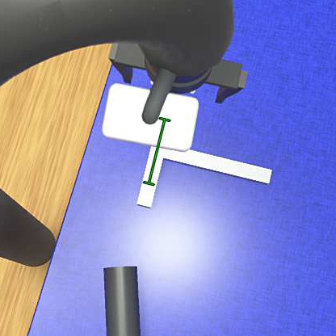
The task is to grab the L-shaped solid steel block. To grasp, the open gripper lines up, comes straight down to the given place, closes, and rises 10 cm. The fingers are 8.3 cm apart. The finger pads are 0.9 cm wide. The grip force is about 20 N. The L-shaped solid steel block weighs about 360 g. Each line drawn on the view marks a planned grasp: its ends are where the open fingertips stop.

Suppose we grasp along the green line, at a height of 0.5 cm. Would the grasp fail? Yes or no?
Yes
